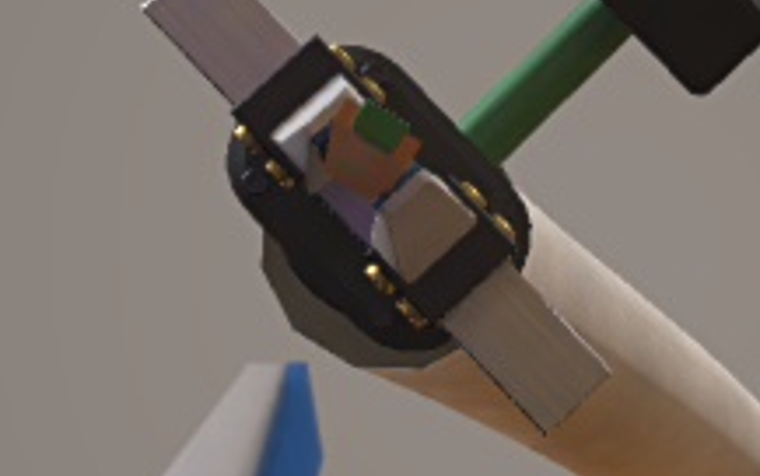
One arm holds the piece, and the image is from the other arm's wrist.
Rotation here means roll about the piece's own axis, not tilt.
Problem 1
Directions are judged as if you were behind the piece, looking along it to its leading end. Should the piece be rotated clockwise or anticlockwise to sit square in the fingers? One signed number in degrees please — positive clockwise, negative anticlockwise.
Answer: -16
